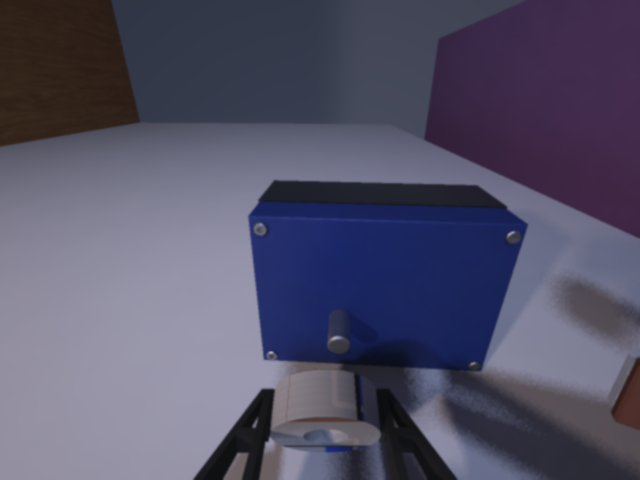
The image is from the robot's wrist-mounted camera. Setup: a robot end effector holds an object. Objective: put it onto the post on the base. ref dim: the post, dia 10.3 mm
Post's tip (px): (338, 346)
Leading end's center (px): (325, 391)
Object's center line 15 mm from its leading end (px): (325, 435)
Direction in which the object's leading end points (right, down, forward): [0.00, -0.66, 0.75]
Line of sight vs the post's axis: 45°
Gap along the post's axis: 21.4 mm
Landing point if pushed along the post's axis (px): (328, 350)
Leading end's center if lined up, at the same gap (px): (337, 388)
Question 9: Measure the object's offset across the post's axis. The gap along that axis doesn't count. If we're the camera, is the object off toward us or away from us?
away from us
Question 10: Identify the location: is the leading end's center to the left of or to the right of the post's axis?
Left
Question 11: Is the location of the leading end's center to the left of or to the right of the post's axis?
Left
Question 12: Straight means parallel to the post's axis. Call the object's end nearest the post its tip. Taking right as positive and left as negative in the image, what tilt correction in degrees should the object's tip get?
4°
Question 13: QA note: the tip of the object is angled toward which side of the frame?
Left
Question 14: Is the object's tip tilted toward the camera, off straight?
Yes.
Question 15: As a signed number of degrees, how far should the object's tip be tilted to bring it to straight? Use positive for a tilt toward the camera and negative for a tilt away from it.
-16°
